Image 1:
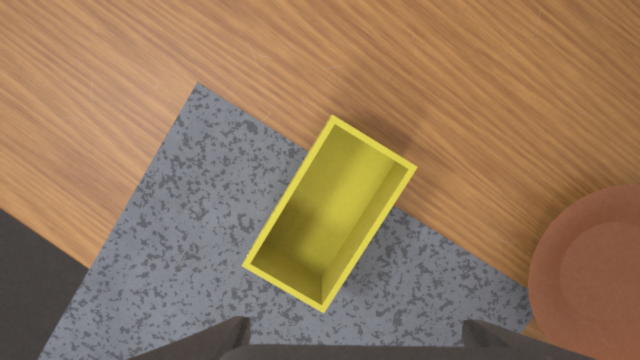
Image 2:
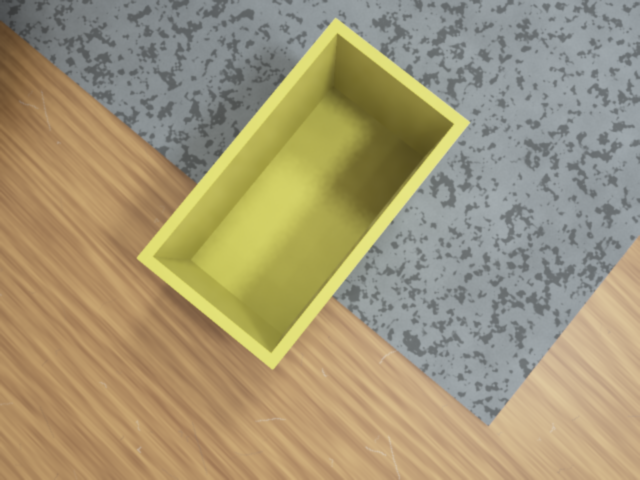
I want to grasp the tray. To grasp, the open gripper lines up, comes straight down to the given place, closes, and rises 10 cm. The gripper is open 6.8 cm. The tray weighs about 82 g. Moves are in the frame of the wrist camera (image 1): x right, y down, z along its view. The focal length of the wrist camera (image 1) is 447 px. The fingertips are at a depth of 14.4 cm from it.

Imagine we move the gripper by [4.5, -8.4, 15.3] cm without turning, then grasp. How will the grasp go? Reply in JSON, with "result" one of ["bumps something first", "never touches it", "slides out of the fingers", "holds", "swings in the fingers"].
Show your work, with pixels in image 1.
Open fingertips: [354, 124] and [457, 126]
Their height above the table: 3.5 cm
Way in: a finger hits the tray at [354, 130].
Answer: {"result": "bumps something first"}
